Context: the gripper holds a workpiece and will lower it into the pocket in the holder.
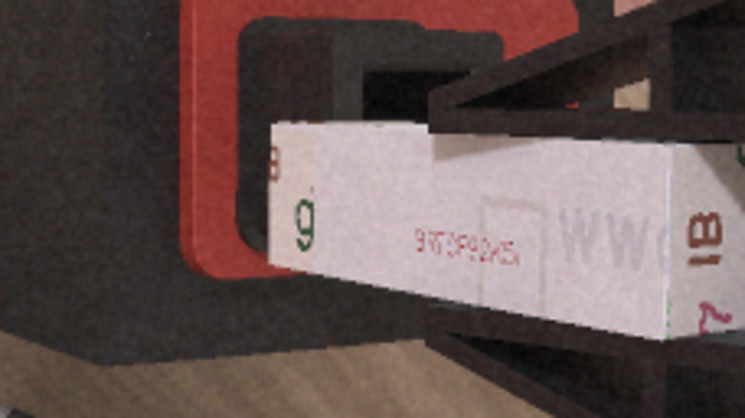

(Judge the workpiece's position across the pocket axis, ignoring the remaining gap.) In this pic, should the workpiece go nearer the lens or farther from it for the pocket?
Farther
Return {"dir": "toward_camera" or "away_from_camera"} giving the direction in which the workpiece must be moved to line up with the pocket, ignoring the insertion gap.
{"dir": "away_from_camera"}
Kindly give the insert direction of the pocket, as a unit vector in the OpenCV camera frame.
[-0.39, 0.00, 0.92]
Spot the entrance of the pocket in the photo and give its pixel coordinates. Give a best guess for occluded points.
(422, 136)
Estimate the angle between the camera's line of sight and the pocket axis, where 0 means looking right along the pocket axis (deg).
36
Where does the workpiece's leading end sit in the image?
(328, 191)
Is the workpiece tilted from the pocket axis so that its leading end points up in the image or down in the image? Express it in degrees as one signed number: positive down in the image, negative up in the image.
-1
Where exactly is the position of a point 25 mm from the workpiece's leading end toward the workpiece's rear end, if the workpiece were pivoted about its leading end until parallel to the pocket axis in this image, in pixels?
(469, 204)
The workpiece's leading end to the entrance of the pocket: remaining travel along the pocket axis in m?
0.010 m
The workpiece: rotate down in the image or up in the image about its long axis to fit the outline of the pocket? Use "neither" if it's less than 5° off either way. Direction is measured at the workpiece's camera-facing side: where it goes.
neither
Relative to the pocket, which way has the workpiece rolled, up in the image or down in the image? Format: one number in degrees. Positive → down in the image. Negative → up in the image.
0
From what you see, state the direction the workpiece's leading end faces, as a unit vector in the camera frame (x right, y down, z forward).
[-0.39, -0.01, 0.92]
